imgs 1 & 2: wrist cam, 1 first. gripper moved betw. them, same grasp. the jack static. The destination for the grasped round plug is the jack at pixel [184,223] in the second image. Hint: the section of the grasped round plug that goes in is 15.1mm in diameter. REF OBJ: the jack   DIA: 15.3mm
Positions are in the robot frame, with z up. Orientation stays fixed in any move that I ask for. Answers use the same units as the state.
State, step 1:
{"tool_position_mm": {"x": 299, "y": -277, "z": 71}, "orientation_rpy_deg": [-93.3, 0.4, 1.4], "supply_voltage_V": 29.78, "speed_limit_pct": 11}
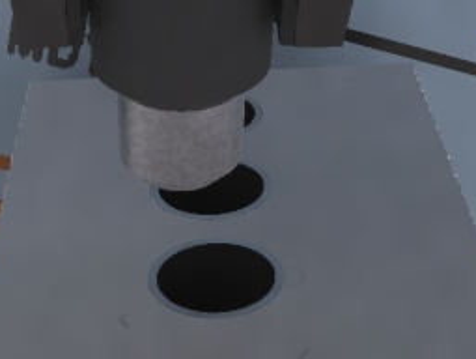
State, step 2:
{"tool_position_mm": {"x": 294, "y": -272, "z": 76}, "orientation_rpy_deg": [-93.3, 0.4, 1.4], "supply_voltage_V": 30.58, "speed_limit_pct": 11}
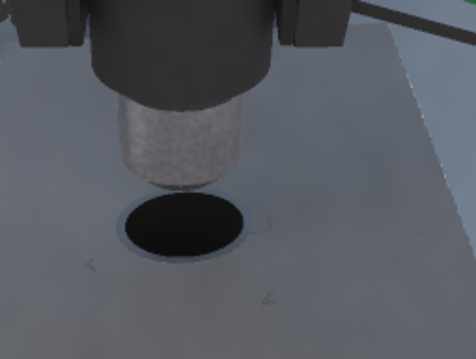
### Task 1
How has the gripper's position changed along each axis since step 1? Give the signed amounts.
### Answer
{"x": -5, "y": 5, "z": 5}
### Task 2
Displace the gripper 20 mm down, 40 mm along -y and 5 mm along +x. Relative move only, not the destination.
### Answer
{"x": 5, "y": -40, "z": -20}
